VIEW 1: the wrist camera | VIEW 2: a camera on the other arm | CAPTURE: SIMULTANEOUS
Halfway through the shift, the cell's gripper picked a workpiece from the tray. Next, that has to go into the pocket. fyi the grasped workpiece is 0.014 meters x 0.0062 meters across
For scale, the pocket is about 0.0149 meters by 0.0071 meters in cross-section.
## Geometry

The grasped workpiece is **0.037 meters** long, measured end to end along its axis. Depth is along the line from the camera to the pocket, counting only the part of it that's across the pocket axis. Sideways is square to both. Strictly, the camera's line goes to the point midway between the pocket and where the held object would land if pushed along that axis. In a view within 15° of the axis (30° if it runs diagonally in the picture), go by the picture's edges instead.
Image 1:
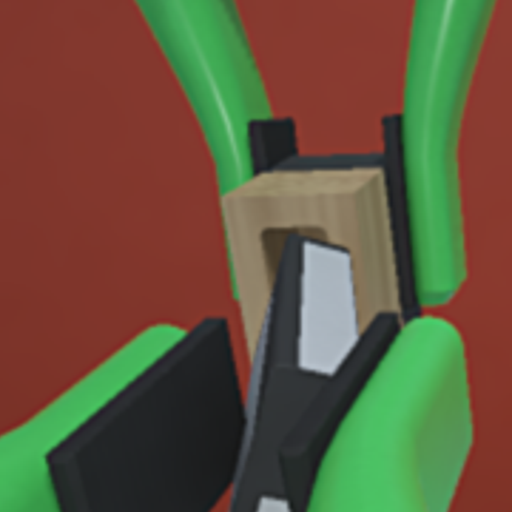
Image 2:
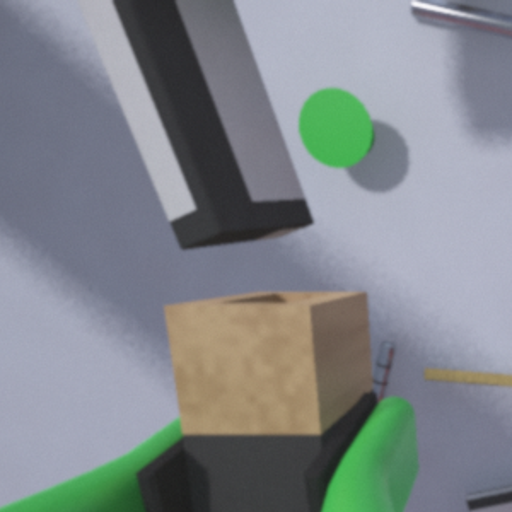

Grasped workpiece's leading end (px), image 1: [301, 304]
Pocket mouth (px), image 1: [303, 294]
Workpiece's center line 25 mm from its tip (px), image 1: [297, 397]
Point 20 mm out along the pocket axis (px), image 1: [235, 363]
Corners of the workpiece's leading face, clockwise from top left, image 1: [287, 231], [351, 248], [314, 374], [252, 360]
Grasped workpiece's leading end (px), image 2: [252, 236]
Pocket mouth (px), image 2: [280, 297]
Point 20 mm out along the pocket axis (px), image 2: [261, 102]
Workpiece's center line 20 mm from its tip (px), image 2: [175, 37]
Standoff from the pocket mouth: 0.007 m
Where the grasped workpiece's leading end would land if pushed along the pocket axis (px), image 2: [259, 298]
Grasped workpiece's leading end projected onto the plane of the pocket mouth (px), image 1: [320, 285]
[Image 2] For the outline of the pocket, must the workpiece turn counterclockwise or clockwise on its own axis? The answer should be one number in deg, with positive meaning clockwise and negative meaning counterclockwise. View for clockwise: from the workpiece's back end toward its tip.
-23
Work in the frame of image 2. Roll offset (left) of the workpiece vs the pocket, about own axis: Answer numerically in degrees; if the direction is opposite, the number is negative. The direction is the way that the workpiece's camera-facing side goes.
23
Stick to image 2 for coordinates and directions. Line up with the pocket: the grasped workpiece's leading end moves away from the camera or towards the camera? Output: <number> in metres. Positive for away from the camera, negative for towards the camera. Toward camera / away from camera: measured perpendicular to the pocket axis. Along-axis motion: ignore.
0.000
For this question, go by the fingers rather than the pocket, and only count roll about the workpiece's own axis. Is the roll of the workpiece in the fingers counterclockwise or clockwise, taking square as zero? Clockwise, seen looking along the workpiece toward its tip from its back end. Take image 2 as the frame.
Clockwise
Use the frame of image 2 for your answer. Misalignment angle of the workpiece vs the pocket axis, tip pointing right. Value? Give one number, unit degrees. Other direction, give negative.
15
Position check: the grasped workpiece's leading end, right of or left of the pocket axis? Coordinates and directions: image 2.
Left
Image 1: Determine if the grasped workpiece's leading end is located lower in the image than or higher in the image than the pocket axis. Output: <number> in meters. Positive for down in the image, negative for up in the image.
-0.001
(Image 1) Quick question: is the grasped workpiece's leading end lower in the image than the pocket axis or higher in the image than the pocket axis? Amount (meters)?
Higher, 0.001 m
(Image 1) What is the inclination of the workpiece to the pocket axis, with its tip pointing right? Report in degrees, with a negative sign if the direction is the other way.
-16
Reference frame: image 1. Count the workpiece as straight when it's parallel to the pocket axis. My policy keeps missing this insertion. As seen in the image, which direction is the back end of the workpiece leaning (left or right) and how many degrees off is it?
Right, 16 degrees
